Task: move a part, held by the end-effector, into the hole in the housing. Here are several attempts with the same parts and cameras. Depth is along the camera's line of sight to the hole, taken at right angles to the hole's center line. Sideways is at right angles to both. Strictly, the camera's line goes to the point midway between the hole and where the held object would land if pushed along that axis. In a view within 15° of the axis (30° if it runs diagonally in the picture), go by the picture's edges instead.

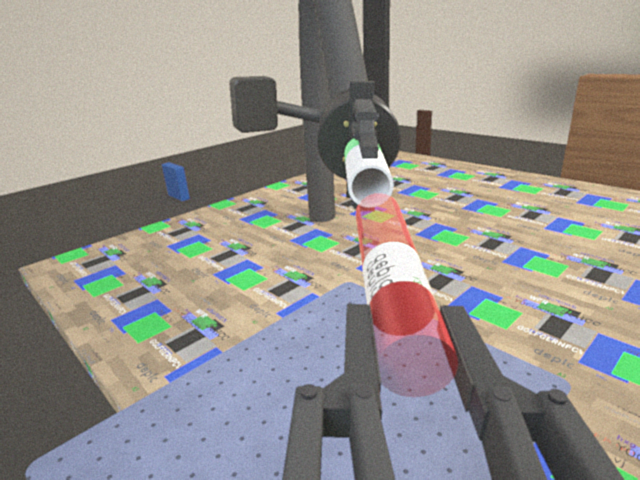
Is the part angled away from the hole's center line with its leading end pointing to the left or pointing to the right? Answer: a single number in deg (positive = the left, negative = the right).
0.0

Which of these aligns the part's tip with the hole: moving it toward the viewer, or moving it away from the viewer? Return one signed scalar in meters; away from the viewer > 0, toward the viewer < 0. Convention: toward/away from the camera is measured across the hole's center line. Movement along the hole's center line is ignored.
0.000

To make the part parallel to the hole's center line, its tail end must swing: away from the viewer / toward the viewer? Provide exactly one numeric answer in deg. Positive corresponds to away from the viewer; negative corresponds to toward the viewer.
0.0

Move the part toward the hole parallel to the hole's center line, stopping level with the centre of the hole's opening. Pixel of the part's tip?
[370, 186]

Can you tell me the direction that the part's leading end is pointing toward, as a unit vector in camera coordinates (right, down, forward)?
[0.02, -0.44, 0.90]

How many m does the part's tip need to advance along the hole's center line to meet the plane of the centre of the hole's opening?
0.049 m

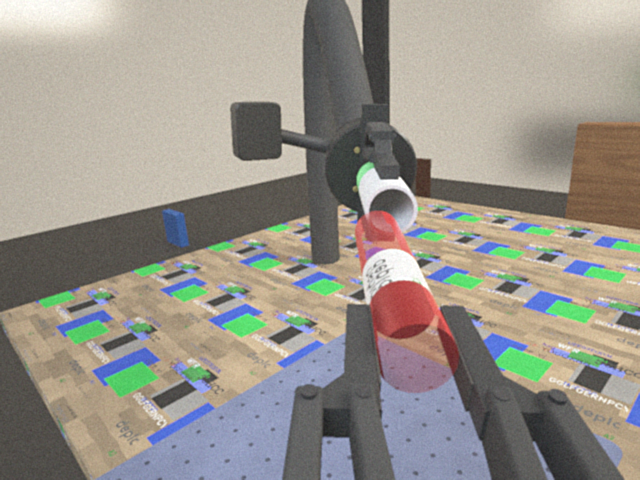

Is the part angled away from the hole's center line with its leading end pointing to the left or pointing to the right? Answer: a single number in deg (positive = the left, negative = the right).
0.0

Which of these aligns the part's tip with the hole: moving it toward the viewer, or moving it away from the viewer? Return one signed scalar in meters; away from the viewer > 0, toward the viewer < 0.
-0.008

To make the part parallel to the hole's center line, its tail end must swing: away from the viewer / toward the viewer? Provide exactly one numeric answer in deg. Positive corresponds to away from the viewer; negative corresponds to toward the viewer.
0.0

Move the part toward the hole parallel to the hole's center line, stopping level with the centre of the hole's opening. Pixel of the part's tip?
[376, 230]

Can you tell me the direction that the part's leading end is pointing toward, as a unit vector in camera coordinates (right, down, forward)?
[0.02, -0.34, 0.94]

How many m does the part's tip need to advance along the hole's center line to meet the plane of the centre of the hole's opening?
0.001 m

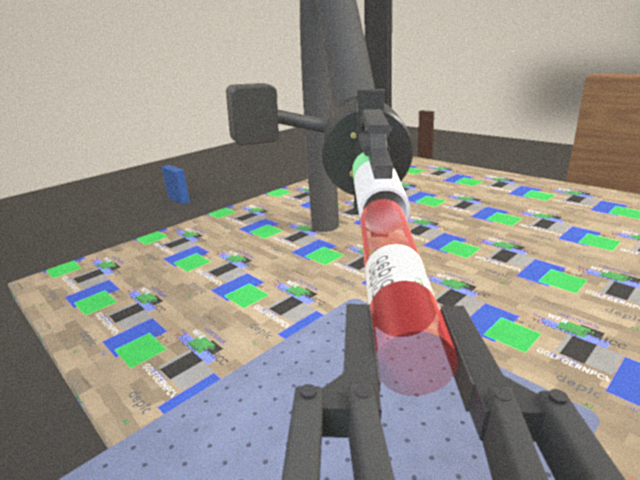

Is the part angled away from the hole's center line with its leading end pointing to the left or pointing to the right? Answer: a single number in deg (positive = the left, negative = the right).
-0.7

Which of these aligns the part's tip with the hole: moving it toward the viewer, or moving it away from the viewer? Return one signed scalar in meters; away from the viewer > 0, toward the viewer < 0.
-0.001

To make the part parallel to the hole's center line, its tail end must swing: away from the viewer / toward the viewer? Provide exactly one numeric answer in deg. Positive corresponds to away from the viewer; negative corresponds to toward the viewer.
+2.5

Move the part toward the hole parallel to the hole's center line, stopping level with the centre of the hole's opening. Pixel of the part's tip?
[380, 213]

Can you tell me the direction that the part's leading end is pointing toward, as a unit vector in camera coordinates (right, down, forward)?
[0.05, -0.40, 0.91]

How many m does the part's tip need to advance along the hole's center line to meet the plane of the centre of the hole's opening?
0.009 m

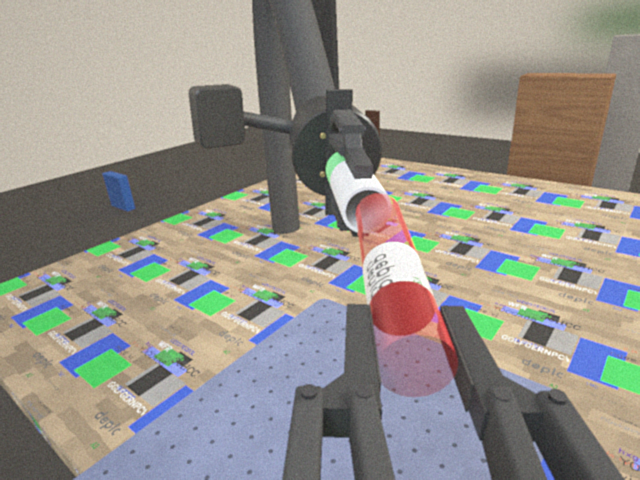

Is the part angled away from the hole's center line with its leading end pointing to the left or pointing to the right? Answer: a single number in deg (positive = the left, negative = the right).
-6.2

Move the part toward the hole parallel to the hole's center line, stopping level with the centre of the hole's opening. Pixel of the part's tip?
[373, 206]

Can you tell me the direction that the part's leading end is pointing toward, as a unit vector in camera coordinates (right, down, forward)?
[0.02, -0.44, 0.90]

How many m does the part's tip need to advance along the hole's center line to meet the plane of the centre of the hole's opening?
0.011 m

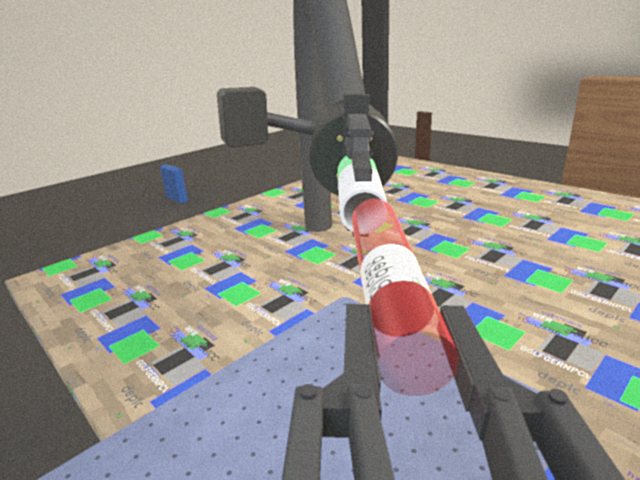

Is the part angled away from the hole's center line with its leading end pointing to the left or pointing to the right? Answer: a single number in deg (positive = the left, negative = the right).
+1.6

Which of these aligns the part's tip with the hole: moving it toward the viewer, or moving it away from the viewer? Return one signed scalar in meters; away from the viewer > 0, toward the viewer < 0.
+0.002

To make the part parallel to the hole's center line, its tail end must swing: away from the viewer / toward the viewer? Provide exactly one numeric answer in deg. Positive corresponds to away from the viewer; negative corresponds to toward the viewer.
+1.8

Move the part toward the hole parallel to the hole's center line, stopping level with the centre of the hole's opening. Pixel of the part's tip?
[370, 206]

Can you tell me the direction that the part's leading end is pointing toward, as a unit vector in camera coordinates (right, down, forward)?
[0.00, -0.41, 0.91]

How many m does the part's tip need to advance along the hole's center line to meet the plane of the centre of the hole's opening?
0.020 m

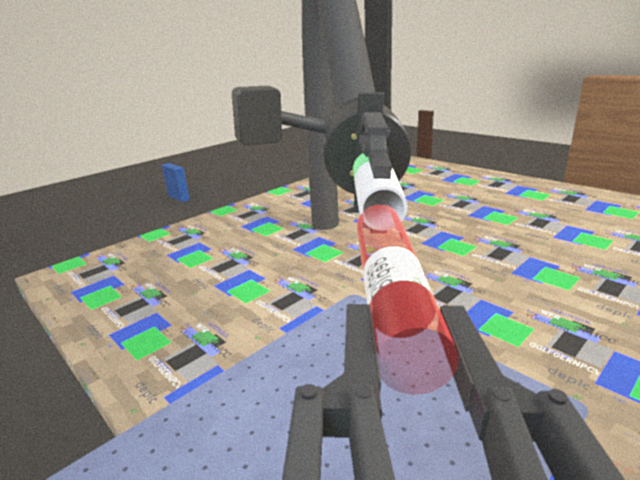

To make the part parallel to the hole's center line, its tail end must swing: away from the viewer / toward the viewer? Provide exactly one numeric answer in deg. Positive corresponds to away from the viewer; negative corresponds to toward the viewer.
+4.3

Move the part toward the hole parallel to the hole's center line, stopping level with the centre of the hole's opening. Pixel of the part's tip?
[374, 209]

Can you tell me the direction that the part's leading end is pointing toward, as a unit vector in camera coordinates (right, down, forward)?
[0.03, -0.37, 0.93]

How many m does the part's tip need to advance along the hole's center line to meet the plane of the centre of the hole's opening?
0.025 m

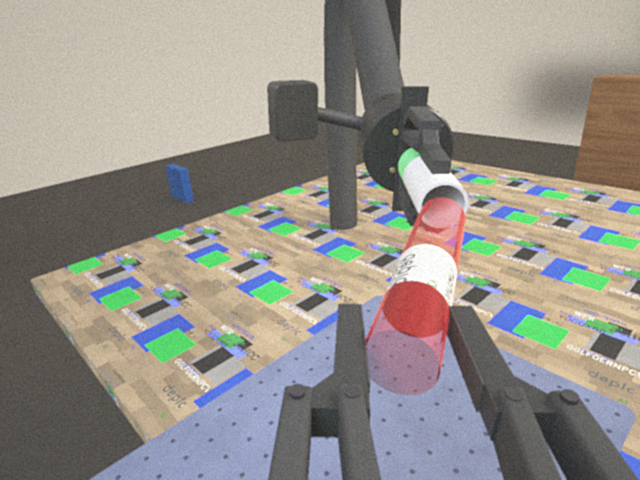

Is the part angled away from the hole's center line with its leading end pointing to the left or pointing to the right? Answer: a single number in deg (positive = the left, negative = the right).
-15.4

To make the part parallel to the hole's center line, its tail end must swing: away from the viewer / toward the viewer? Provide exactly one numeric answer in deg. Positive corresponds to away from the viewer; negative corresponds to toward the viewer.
+11.2

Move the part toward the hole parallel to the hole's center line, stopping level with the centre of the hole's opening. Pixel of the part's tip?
[434, 205]

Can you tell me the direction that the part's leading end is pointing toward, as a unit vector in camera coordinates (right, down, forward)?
[0.35, -0.41, 0.85]

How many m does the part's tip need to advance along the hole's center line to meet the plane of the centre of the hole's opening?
0.020 m

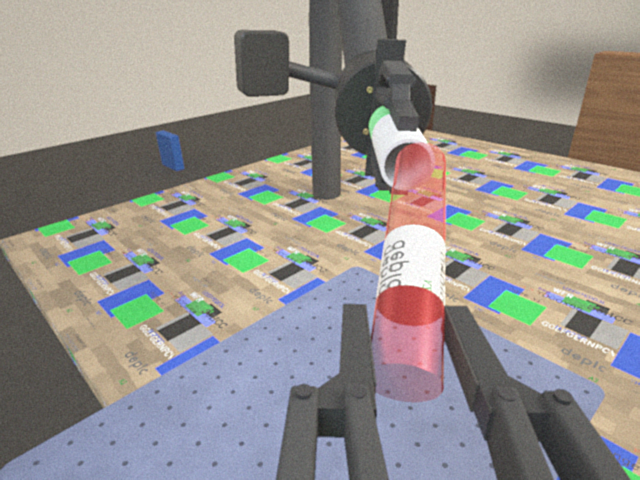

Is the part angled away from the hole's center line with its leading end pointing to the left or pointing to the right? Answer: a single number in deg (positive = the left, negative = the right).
-17.1

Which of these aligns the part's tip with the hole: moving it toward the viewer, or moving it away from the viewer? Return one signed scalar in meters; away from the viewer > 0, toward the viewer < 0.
+0.003

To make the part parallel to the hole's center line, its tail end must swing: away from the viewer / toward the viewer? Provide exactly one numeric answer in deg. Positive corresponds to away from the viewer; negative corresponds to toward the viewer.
-8.9

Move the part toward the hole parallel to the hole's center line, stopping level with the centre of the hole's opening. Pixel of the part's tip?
[417, 155]

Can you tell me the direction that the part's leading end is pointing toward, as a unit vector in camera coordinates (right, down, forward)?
[0.20, -0.70, 0.68]

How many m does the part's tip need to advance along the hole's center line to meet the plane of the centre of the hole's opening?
0.012 m
